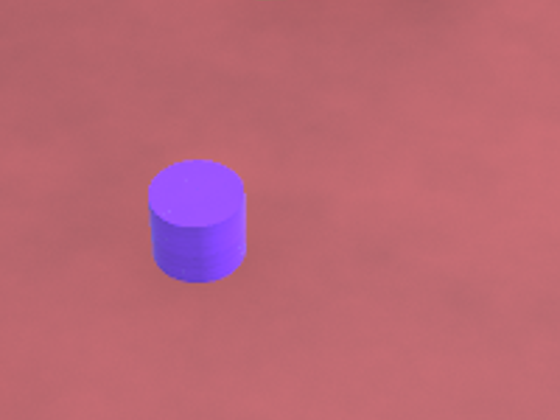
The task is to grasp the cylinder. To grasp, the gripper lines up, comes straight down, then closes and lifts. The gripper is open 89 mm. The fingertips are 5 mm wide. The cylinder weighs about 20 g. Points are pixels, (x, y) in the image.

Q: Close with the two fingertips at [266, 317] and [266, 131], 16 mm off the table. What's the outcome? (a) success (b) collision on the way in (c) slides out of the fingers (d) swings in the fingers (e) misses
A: e
